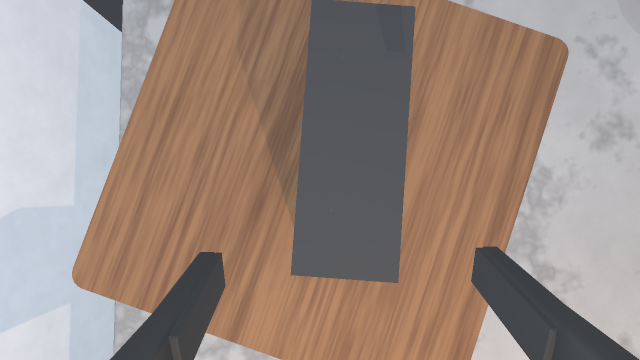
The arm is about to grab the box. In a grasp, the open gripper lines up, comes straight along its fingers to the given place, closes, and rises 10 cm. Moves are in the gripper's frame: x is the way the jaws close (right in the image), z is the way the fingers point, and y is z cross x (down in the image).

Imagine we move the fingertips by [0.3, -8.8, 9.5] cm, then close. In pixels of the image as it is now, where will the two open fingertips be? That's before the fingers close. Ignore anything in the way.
[259, 24] and [419, 22]

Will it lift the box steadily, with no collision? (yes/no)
yes

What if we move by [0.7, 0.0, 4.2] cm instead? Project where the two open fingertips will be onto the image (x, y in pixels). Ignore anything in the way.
[263, 217] and [447, 214]
